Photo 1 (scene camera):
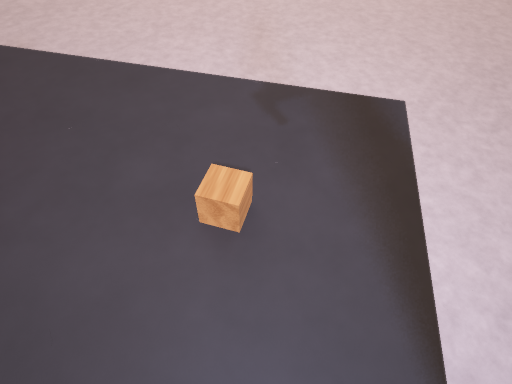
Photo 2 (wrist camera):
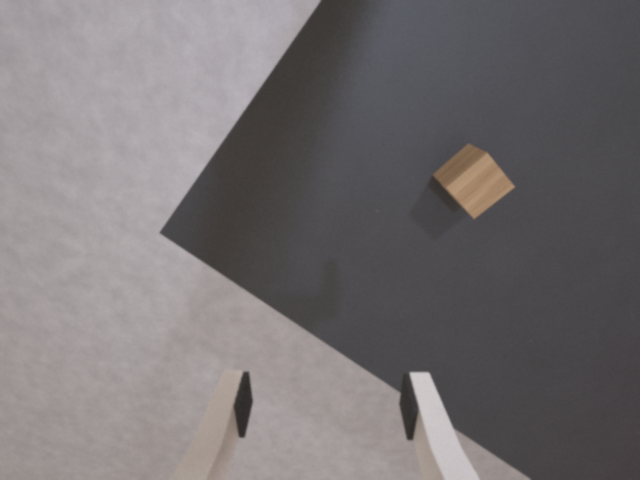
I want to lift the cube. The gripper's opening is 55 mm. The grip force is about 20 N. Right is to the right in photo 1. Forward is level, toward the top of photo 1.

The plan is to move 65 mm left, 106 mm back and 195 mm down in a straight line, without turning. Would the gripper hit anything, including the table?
Yes
